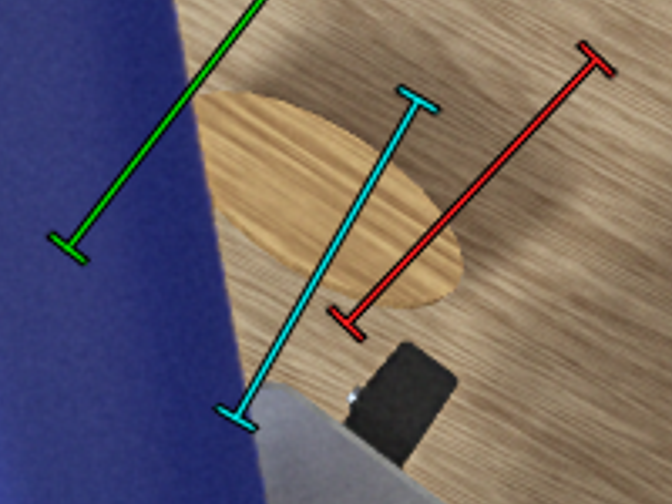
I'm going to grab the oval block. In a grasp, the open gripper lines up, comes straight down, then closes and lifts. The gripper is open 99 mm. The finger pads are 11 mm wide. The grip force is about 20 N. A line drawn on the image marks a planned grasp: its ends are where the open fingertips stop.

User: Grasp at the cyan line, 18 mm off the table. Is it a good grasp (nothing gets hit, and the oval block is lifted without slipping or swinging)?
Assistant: Yes.
